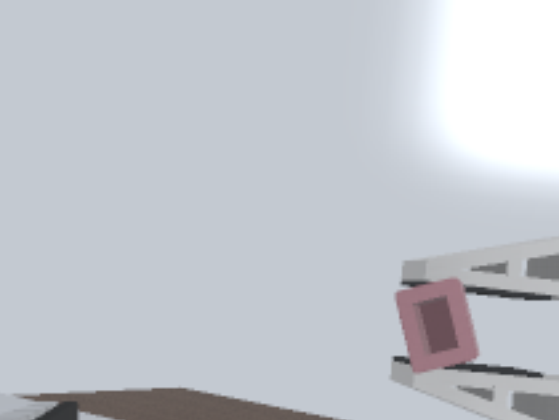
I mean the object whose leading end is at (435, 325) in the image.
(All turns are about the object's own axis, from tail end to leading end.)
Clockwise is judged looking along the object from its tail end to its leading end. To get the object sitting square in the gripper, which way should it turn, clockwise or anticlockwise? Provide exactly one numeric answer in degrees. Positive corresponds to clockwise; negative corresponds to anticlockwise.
-19.9
